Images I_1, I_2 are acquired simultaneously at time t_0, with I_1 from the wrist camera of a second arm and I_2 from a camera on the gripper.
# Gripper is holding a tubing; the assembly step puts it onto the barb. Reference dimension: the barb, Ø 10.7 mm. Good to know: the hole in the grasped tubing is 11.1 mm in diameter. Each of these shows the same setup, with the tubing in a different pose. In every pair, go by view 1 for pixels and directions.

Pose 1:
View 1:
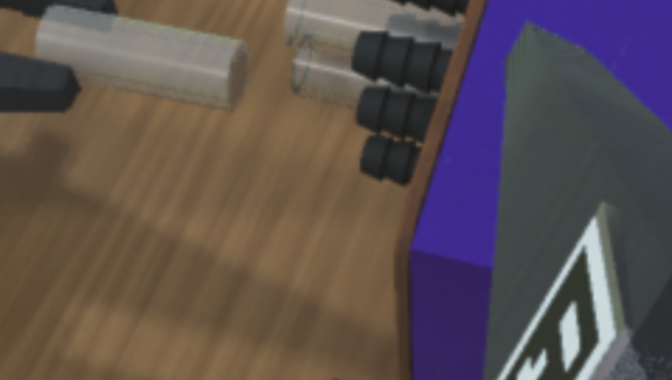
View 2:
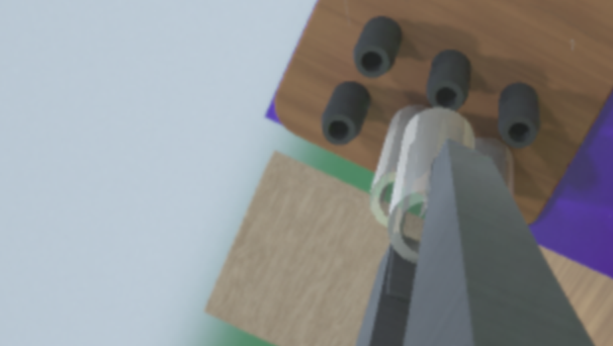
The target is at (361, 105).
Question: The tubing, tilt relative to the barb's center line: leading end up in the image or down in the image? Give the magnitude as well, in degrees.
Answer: up, 2°
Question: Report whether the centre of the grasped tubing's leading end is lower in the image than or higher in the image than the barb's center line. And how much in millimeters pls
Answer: 0 mm
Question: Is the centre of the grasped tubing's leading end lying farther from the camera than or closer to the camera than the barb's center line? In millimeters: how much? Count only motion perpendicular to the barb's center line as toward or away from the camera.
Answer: 0 mm
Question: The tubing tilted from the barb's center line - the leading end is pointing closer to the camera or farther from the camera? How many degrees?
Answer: 0°
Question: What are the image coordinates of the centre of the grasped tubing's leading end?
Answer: (239, 77)
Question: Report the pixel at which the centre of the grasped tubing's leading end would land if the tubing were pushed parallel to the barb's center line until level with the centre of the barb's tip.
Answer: (361, 105)
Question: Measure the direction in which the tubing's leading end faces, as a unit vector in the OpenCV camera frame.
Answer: [0.98, 0.19, -0.10]

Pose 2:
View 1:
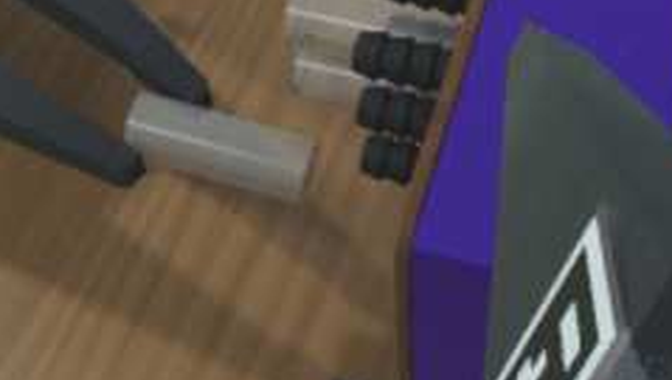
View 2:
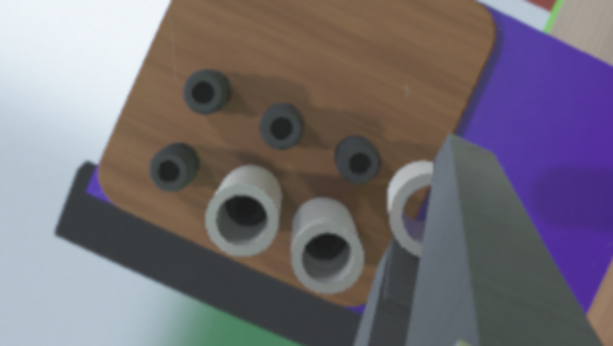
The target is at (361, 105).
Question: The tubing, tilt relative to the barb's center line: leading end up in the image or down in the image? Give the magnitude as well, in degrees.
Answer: down, 2°
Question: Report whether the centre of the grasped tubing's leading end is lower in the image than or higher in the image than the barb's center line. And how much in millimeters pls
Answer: lower, 17 mm
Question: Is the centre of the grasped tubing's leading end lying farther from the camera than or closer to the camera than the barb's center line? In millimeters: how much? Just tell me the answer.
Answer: farther, 30 mm
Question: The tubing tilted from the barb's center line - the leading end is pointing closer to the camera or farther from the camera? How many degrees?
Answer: farther, 5°
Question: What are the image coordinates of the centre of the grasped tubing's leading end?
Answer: (310, 172)
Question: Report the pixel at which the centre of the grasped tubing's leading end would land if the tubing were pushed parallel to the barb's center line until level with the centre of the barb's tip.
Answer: (367, 185)
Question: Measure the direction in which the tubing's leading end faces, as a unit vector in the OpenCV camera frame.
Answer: [0.96, 0.27, -0.02]

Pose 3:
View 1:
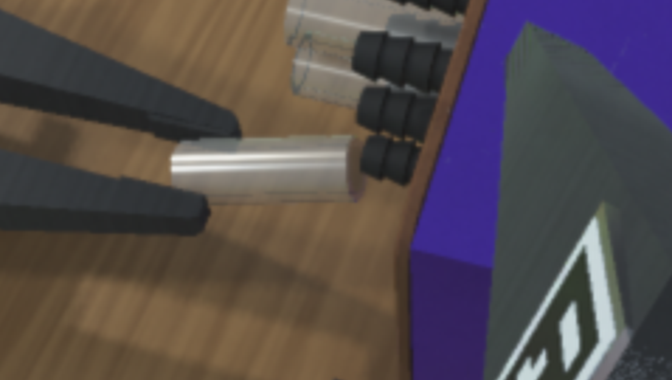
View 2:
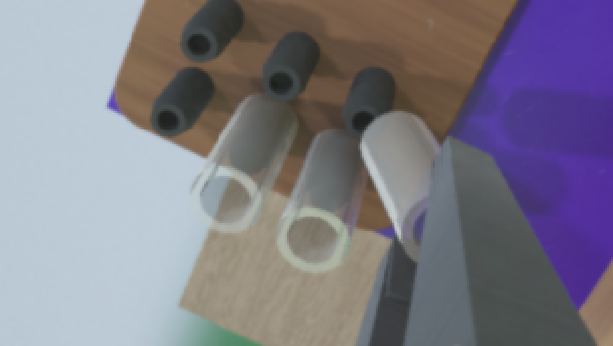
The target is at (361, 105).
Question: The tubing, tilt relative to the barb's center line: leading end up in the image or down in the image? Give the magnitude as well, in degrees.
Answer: up, 14°
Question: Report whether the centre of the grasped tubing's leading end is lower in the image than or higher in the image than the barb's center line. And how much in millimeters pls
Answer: lower, 14 mm
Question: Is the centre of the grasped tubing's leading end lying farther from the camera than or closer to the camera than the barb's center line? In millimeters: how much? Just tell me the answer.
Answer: farther, 24 mm
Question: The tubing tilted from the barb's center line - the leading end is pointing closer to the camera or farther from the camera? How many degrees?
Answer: closer, 8°
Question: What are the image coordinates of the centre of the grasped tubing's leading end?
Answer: (357, 168)
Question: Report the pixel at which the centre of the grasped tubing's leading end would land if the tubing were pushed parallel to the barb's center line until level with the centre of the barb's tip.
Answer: (366, 170)
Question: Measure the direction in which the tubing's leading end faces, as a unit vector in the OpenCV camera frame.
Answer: [0.97, -0.03, -0.23]

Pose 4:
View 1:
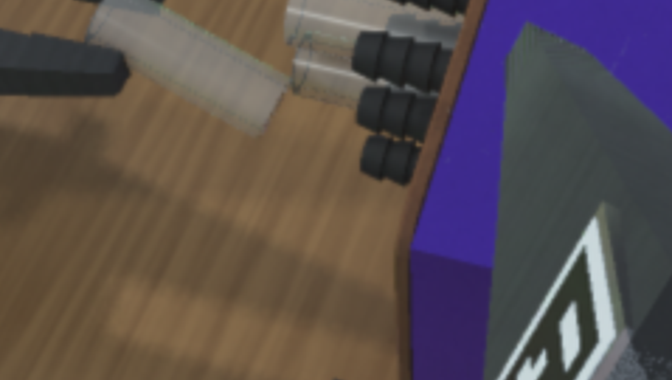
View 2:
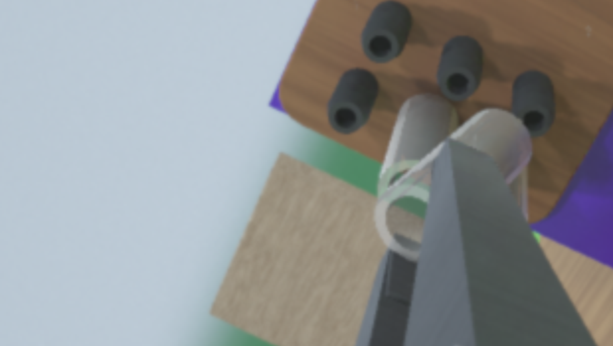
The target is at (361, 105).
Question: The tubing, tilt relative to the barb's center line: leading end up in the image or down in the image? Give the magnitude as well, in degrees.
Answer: down, 16°
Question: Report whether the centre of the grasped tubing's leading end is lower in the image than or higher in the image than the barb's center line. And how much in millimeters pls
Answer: lower, 5 mm
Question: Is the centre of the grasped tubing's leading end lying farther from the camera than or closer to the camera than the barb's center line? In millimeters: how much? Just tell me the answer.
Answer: farther, 10 mm
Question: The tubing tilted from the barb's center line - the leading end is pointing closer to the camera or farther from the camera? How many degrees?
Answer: farther, 12°
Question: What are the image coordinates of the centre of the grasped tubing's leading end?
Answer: (275, 109)
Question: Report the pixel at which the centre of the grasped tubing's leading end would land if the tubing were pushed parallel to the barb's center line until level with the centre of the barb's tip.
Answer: (364, 130)
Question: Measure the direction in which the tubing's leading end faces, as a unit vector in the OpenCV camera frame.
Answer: [0.87, 0.49, 0.10]

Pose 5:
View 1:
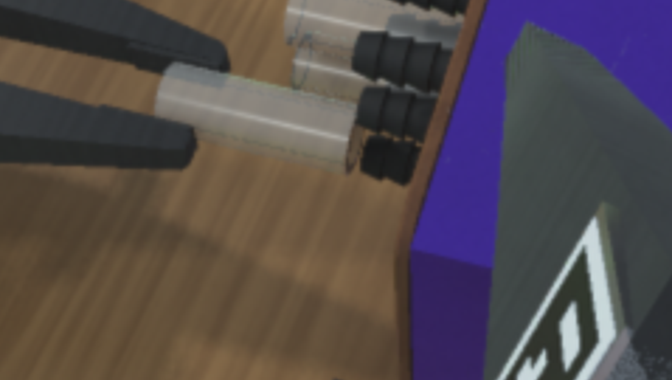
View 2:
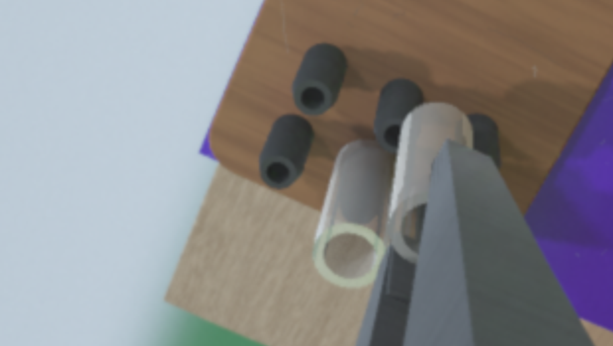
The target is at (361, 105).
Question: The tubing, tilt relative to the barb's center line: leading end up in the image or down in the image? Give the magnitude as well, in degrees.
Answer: 0°
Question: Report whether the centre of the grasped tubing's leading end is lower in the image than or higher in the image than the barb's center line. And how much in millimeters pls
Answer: lower, 8 mm
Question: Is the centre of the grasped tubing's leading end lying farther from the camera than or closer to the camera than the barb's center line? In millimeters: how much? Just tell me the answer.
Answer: farther, 5 mm
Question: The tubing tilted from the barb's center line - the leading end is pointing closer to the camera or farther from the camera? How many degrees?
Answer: 0°
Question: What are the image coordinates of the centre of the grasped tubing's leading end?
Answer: (356, 141)
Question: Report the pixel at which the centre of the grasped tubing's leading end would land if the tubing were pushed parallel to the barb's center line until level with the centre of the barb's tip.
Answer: (356, 141)
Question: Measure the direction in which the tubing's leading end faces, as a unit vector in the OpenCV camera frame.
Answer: [0.97, 0.23, -0.10]

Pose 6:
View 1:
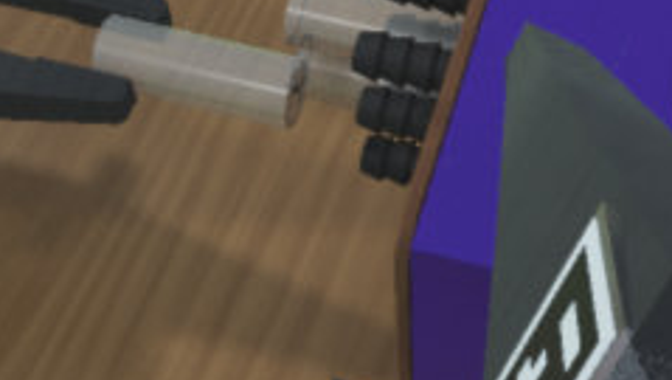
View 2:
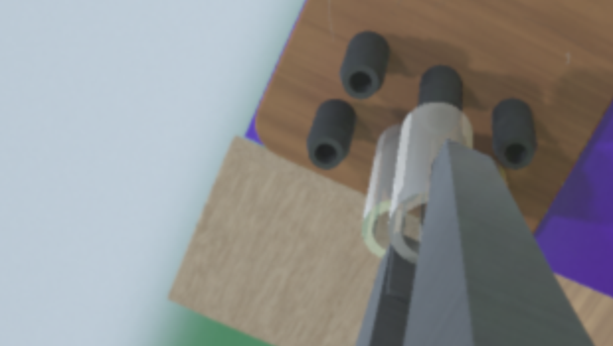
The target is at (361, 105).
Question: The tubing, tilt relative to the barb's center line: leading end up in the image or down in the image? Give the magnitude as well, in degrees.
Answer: 0°
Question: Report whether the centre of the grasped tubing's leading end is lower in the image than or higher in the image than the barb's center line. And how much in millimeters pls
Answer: lower, 1 mm
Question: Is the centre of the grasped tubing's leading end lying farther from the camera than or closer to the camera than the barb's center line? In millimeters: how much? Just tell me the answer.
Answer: closer, 2 mm
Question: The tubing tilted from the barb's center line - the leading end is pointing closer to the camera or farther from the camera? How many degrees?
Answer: 0°
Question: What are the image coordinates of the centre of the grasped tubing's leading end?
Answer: (297, 94)
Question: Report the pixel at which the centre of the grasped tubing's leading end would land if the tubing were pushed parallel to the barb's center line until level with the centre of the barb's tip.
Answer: (358, 109)
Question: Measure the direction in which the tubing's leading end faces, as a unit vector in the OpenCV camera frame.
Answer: [0.97, 0.23, -0.10]
